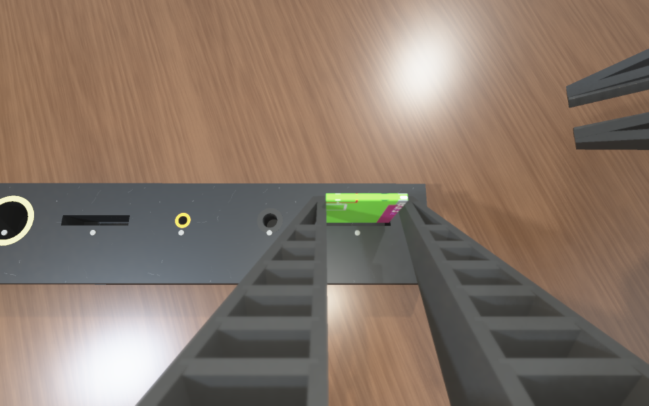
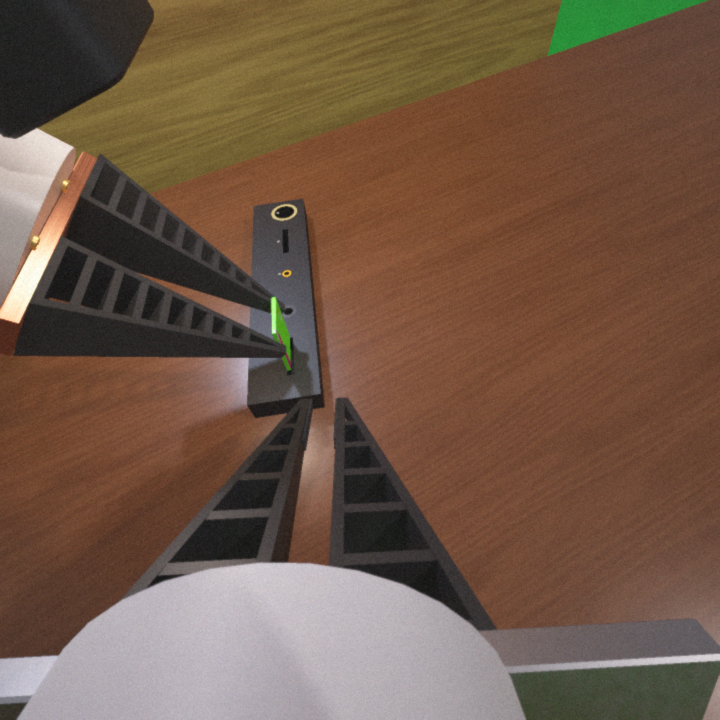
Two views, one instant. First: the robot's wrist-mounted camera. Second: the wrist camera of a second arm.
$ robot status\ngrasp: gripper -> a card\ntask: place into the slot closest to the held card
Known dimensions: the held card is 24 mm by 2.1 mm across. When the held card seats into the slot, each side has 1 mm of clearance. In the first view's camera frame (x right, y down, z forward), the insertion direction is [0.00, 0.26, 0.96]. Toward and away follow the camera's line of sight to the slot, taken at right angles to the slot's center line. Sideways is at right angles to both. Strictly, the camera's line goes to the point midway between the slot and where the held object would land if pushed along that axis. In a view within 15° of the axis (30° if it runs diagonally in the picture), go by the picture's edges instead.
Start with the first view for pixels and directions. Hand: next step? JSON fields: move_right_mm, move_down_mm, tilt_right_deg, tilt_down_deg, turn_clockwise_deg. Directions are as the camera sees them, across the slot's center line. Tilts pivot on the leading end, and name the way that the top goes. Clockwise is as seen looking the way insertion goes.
{"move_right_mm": 0.1, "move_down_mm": -0.3, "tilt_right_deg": 0, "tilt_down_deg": 0, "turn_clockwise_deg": 0}
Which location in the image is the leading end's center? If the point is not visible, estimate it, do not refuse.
(357, 219)
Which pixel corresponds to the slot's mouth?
(357, 220)
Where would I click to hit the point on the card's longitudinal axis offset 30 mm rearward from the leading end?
(366, 198)
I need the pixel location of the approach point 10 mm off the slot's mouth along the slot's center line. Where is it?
(359, 214)
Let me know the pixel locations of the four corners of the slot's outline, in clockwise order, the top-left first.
(323, 215), (390, 215), (390, 225), (323, 225)
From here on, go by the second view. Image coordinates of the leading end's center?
(288, 352)
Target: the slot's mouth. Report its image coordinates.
(290, 355)
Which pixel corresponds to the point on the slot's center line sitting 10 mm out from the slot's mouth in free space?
(286, 345)
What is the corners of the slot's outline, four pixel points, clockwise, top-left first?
(285, 338), (293, 337), (294, 374), (287, 375)
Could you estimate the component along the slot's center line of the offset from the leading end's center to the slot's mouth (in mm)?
2.6 mm
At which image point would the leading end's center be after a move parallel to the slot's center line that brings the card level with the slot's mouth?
(289, 355)
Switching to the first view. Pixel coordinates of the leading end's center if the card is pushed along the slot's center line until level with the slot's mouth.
(356, 221)
